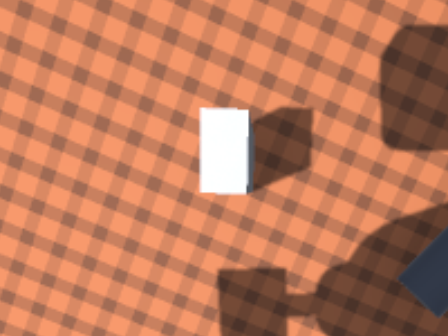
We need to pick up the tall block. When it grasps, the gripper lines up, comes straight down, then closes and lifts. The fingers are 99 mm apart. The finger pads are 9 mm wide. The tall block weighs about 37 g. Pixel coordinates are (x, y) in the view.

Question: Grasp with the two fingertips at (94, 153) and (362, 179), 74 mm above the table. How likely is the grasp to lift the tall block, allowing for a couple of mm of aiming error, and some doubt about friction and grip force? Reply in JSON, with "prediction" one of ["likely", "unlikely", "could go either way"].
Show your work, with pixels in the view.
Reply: Way in: clear.
The fingers overlap it by 35 mm from their tips.
Width at the pads: 15 mm
Once gripped, the pads press on it head-on.
Weight: about 37 g
Center of mass: (232, 159), 3 mm horizontally from the middle of where it's gripped
The pads can hold that.
Answer: {"prediction": "likely"}
